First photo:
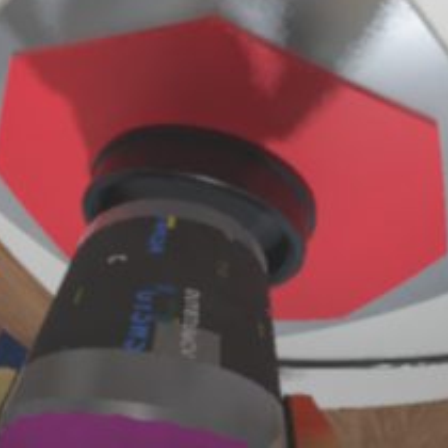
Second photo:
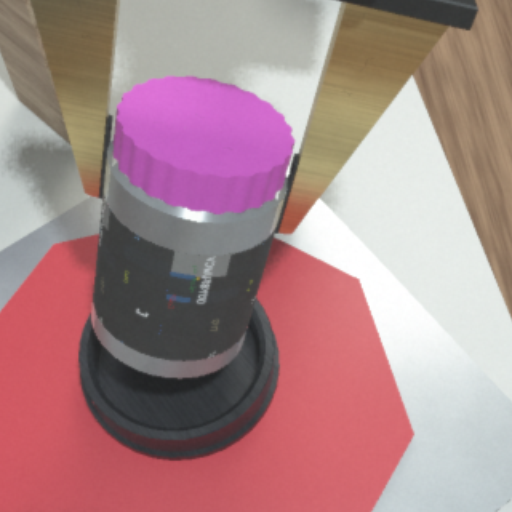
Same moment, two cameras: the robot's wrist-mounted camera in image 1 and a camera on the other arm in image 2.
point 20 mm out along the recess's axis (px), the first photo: x=170, y=298
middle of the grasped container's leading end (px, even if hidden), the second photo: x=168, y=324
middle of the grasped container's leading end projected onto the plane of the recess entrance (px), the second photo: x=171, y=339
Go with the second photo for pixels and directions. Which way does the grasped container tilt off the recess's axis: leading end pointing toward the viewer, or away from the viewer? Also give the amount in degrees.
16° toward
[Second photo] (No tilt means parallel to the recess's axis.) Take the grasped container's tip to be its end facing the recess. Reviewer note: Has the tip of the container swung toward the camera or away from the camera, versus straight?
The tip has swung 16° toward the camera.
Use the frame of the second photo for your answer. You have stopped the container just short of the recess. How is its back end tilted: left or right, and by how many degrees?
Right, 17°
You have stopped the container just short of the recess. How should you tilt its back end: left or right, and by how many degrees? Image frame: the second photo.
Left, 17°
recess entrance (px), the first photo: x=188, y=244
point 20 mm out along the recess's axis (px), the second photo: x=170, y=321
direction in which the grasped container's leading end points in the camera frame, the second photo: [-0.20, 0.66, 0.72]
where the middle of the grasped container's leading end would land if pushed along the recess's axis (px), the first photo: x=181, y=238
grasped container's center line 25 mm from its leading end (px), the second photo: x=178, y=270
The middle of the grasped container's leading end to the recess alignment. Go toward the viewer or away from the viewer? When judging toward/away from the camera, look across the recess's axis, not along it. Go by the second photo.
toward
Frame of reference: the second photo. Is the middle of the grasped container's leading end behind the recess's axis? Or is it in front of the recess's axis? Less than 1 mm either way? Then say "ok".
behind
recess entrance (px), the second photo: x=176, y=347
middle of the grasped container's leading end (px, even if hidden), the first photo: x=171, y=268
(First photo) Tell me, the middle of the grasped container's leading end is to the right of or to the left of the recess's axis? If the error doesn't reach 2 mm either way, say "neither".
left
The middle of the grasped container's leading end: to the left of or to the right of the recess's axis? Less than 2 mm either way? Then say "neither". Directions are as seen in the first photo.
left
